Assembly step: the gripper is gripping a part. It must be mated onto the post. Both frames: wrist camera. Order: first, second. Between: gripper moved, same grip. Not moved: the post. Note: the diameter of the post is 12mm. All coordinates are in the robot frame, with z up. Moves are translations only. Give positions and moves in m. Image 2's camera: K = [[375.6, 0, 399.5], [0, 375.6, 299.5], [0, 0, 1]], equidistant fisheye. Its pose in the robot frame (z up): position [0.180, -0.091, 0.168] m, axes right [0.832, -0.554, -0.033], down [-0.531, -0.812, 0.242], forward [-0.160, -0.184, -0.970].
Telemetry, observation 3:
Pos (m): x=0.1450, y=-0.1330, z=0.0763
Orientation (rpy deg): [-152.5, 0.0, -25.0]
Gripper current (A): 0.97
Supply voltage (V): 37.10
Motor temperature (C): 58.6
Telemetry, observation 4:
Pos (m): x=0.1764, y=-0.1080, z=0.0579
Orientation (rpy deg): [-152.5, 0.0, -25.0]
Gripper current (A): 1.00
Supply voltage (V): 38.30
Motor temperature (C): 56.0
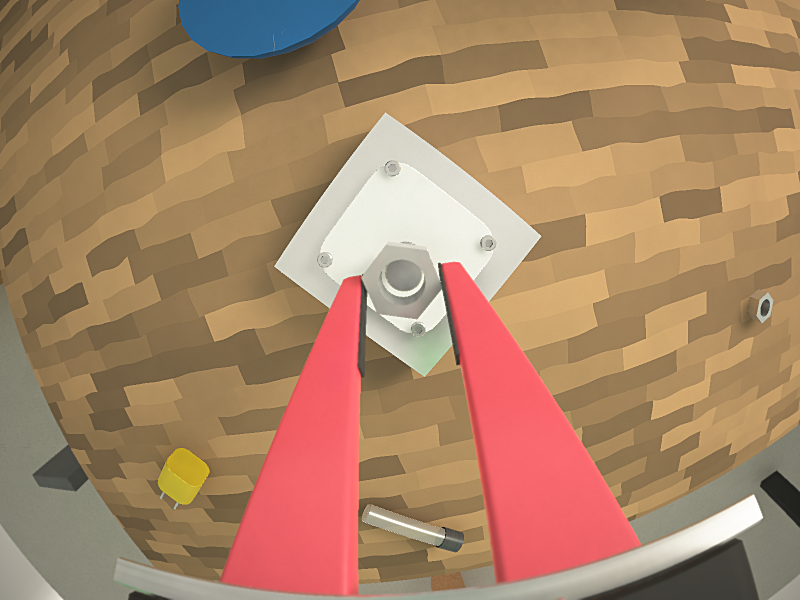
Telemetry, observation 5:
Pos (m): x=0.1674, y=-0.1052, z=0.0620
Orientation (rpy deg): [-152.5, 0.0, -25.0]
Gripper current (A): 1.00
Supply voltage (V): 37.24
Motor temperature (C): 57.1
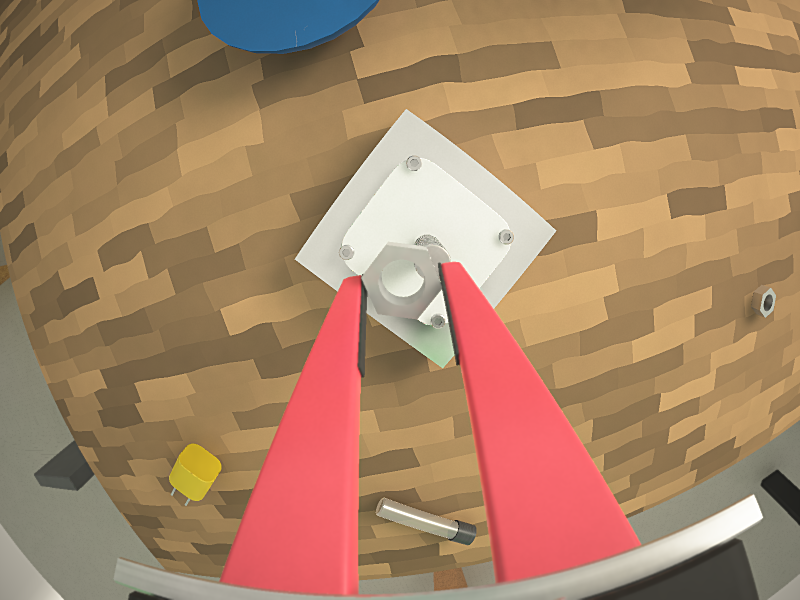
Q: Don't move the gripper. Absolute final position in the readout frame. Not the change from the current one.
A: x=0.1674, y=-0.1052, z=0.0620
